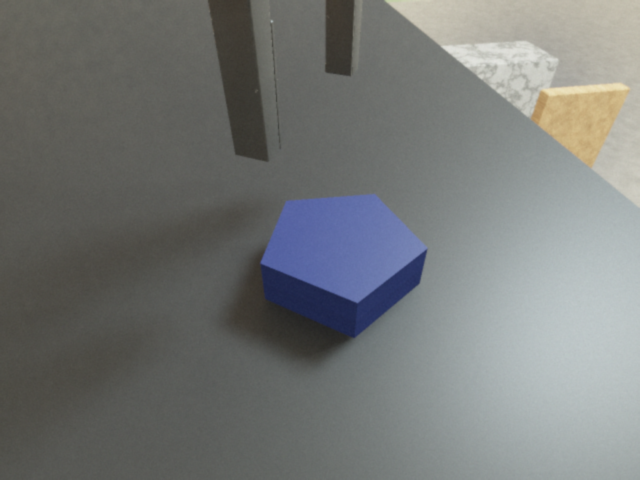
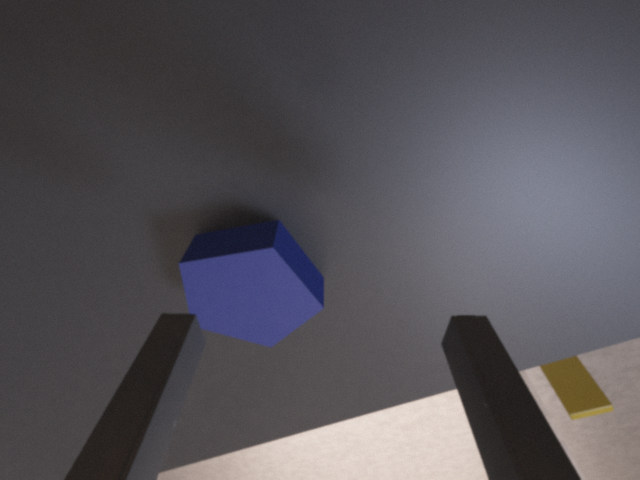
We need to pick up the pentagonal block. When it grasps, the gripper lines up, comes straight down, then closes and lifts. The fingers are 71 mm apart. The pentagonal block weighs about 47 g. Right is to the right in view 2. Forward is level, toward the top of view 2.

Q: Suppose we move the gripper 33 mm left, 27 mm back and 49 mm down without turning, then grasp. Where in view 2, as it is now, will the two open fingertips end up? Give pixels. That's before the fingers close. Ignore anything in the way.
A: (177, 279) and (328, 279)

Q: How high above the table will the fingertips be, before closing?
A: 6 mm

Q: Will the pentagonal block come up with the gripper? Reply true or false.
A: true
